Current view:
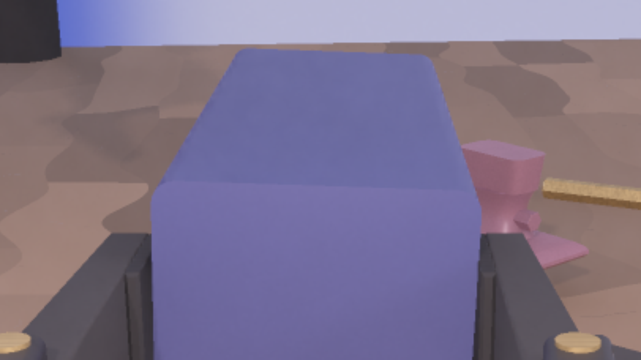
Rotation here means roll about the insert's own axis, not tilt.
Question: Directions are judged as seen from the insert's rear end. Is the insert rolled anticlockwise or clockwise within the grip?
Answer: clockwise
